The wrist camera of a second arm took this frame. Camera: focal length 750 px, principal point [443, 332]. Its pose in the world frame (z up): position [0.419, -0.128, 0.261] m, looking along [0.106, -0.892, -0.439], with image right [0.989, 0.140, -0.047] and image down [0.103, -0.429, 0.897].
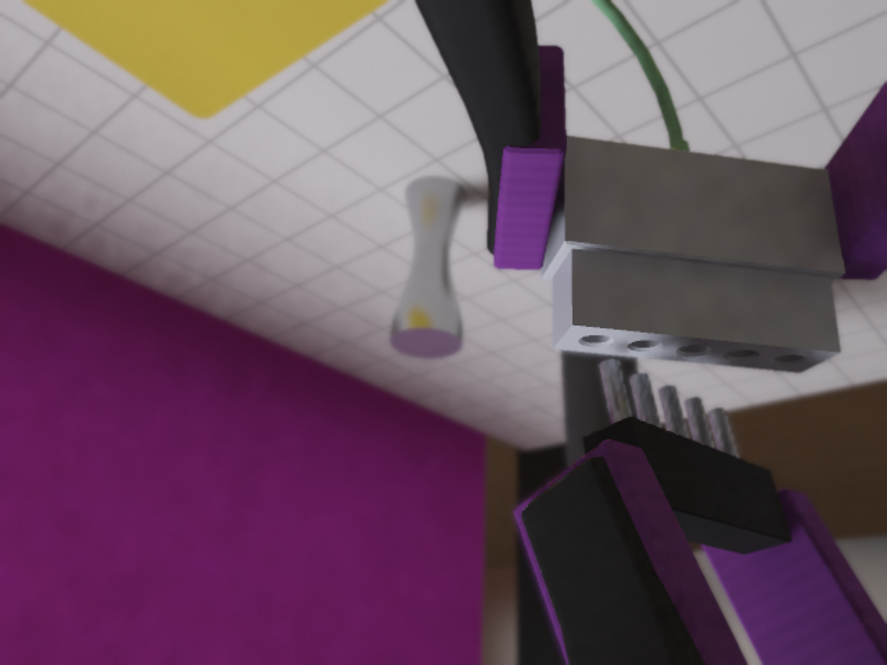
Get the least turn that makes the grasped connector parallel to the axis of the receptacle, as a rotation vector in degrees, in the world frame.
[11, -6, -1]
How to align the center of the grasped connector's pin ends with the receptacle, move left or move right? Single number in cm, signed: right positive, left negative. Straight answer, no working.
0.45
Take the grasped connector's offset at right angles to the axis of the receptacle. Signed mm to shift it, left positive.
-4.5 mm
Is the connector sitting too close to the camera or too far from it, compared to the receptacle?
Too far
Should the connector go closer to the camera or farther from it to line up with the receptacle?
Closer
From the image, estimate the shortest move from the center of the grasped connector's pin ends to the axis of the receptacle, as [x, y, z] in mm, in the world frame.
[-0.2, 11.1, 1.0]
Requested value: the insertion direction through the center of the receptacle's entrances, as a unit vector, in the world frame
[0.00, 0.09, -1.00]
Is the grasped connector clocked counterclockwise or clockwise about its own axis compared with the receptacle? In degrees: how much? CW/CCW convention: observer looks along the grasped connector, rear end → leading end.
clockwise, 34°
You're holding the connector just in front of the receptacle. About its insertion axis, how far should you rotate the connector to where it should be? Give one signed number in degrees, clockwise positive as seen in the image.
-34°
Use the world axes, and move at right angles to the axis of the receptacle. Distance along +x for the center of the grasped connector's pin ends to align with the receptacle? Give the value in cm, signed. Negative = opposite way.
-0.02
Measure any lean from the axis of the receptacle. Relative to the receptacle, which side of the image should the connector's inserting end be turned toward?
Right
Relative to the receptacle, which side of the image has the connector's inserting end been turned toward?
Left
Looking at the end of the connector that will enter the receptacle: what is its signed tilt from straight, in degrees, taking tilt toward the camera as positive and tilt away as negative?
-8°
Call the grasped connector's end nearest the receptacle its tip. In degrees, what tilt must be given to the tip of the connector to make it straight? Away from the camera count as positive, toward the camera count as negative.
-8°
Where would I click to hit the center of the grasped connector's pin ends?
[666, 389]
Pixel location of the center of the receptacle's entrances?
[693, 350]
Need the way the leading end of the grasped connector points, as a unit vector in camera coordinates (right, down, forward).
[-0.07, -0.85, 0.51]
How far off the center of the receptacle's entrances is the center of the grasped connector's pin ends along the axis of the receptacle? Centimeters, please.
0.31 cm
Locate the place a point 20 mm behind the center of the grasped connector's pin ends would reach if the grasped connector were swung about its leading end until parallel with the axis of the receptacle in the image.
[673, 508]
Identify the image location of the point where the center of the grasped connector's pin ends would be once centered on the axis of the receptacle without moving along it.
[694, 369]
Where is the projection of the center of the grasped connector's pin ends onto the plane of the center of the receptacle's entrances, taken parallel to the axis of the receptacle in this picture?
[665, 371]
